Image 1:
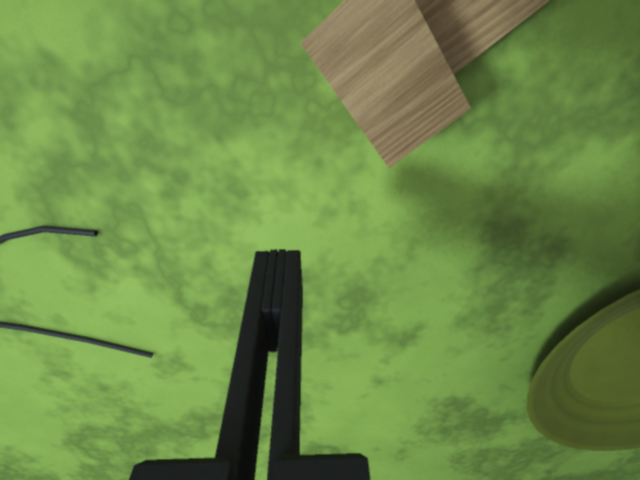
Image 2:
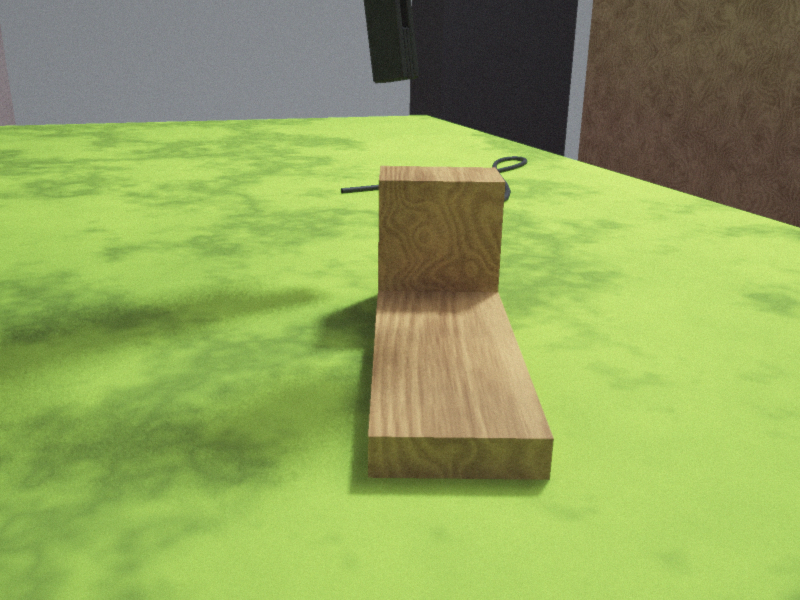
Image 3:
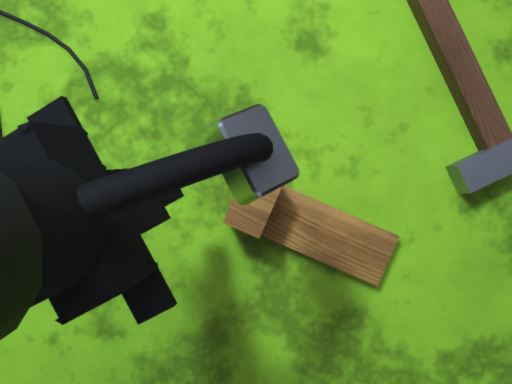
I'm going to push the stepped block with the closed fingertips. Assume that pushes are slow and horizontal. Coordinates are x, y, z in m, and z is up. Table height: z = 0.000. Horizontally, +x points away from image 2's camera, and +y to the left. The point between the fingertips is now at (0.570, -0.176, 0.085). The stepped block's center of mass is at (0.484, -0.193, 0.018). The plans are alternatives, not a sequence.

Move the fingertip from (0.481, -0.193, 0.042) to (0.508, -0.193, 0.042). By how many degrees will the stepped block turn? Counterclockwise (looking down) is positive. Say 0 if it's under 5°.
0

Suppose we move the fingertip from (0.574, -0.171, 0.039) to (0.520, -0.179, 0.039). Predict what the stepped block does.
It slides along with almost no turn.

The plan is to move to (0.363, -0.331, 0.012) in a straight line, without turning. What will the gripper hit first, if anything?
The hammer

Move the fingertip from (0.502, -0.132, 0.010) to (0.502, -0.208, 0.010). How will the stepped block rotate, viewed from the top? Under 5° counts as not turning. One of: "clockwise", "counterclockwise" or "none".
clockwise

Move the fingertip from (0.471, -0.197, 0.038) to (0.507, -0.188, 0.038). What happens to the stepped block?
It slides along with almost no turn.

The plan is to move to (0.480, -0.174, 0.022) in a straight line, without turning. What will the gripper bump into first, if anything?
The stepped block

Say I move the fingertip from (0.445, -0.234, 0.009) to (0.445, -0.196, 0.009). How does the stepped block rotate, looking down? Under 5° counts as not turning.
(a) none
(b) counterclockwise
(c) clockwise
c

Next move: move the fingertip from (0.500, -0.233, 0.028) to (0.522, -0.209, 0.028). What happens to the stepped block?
It slides, and turns counterclockwise by about 15° (seen from above).
